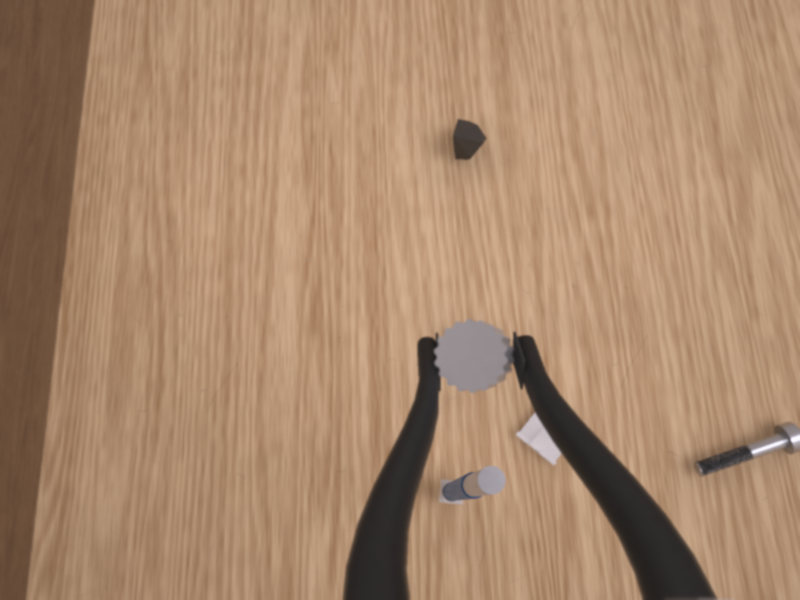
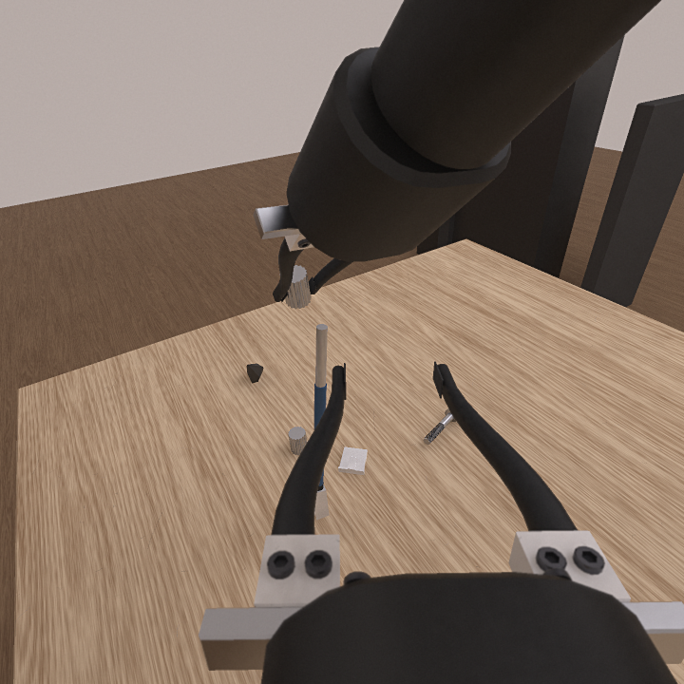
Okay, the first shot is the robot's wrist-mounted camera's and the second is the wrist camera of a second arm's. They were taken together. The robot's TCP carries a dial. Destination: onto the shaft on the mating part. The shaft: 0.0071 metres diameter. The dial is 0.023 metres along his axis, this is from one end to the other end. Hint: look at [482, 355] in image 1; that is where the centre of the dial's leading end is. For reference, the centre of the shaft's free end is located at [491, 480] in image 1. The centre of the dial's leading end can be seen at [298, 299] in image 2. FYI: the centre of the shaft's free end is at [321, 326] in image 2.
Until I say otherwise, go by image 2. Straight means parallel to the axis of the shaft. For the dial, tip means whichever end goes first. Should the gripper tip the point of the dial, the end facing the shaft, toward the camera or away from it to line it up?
Toward the camera
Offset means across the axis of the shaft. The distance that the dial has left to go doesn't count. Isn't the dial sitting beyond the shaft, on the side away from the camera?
Yes
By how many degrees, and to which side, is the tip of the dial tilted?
7° to the right
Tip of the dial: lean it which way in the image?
Left
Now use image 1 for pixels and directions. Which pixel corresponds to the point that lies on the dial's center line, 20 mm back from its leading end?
[472, 355]
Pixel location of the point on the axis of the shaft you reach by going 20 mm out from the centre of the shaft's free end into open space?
[502, 476]
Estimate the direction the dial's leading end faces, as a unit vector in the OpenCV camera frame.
[0.24, 0.08, 0.97]
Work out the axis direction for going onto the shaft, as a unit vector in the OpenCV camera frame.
[0.01, 0.29, 0.96]
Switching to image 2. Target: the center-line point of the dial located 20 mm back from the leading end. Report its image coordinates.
[294, 277]
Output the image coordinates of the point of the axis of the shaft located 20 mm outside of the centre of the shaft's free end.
[322, 298]
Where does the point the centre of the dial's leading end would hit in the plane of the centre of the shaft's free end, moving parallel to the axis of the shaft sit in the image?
[298, 304]
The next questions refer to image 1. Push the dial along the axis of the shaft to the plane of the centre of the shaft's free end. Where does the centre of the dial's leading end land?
[481, 358]
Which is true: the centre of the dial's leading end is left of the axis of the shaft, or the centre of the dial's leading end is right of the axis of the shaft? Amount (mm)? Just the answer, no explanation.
left, 1.6 mm
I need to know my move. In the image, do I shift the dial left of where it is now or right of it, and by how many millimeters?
Right of it, 1.6 mm
